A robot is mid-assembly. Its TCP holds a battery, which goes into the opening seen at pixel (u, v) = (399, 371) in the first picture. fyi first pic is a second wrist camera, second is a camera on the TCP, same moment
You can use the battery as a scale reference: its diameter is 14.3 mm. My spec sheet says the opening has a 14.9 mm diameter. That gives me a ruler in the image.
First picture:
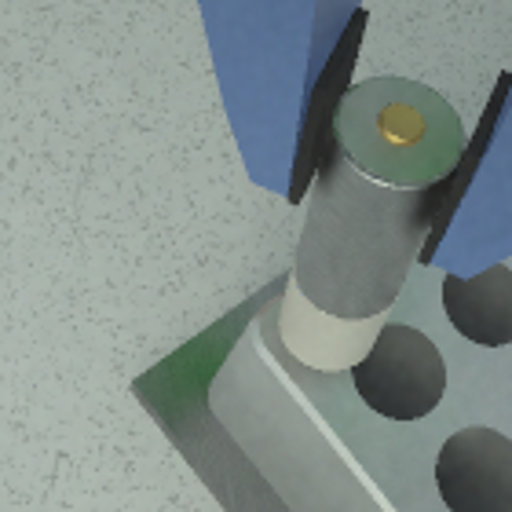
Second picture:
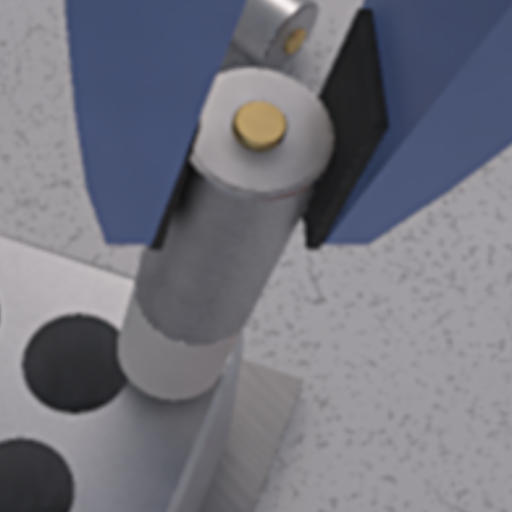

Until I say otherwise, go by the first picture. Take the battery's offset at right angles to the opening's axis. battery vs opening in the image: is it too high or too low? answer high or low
high
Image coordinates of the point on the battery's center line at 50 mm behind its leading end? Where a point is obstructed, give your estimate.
(400, 128)
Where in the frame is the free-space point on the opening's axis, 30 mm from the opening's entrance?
(483, 297)
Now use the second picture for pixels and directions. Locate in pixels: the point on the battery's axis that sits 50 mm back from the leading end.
(257, 130)
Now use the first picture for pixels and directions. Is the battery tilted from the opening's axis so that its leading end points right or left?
Right
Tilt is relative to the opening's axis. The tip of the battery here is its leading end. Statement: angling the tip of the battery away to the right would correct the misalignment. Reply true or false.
false
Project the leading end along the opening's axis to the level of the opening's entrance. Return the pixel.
(323, 330)
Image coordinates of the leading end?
(327, 325)
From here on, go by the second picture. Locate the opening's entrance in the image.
(76, 362)
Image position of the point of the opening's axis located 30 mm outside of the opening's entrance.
(57, 256)
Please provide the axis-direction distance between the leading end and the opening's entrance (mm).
2.0 mm
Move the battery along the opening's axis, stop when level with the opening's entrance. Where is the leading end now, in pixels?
(171, 356)
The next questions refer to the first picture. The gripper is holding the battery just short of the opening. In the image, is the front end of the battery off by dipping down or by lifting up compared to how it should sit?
down
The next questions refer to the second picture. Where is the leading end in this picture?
(171, 350)
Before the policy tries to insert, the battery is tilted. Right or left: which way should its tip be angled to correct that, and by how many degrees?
Right, 9 degrees
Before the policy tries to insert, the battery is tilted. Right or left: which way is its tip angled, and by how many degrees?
Left, 9 degrees
